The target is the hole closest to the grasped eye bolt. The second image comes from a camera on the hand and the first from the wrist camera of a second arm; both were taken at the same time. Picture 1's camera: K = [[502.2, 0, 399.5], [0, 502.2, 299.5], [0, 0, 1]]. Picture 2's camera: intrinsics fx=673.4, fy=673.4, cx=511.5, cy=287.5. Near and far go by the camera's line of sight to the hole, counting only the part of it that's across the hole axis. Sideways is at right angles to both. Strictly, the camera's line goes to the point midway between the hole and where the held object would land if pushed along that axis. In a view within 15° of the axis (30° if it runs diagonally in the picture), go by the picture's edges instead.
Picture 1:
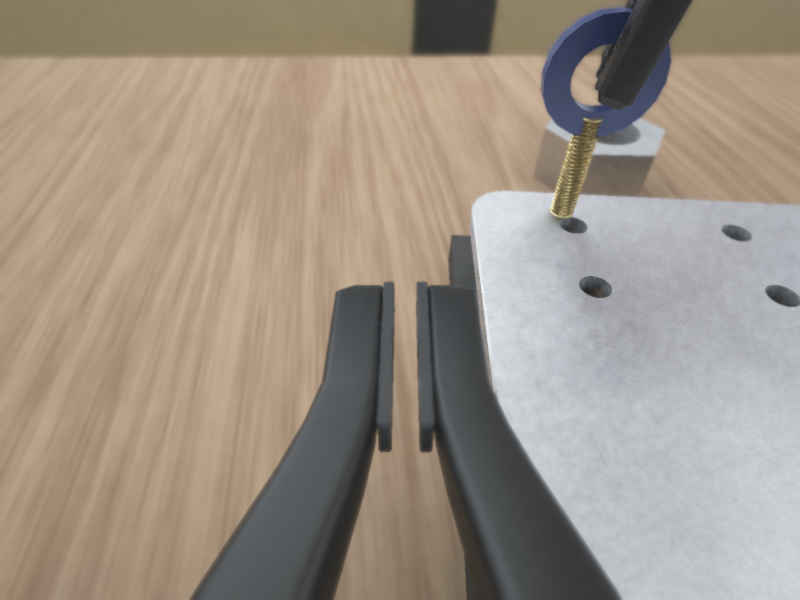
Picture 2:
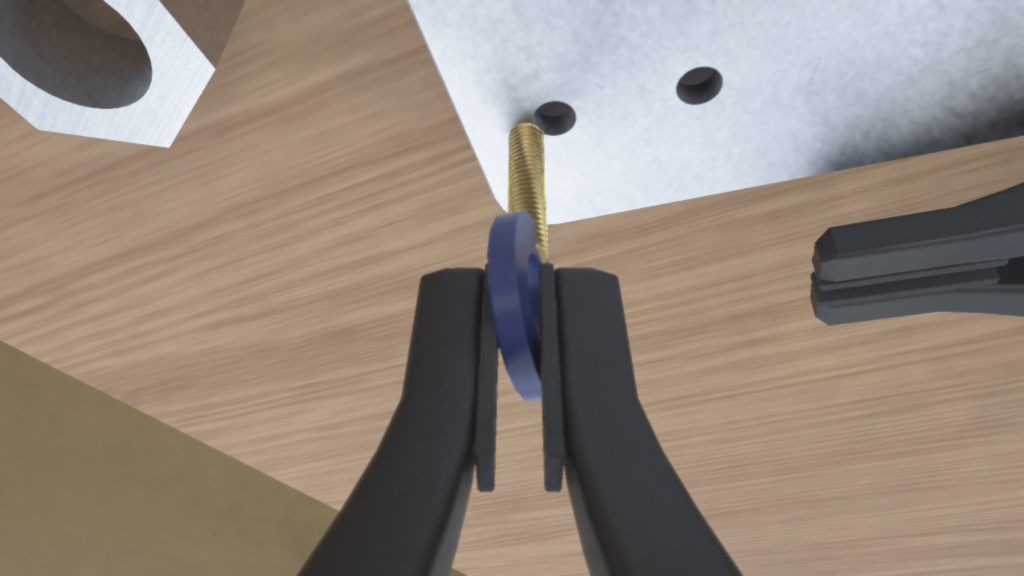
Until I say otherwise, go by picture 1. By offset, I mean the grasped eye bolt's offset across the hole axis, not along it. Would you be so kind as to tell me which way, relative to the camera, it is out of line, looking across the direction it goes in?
Away from the camera

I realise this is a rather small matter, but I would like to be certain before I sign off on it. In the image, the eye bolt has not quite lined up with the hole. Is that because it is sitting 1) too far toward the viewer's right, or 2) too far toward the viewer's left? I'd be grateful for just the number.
2

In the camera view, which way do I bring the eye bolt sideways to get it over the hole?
To the right

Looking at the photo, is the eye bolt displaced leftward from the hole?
Yes
